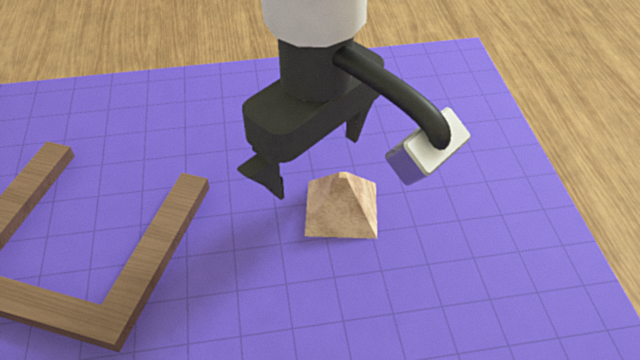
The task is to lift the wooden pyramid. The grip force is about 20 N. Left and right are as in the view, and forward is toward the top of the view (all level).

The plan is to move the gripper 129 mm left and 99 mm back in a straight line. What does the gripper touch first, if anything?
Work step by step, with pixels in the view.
Path of the gripper's tip: [316, 166] to [120, 276]
Height above the table: 33 mm to 33 mm
Nothing is in the way.
Answer: Nothing
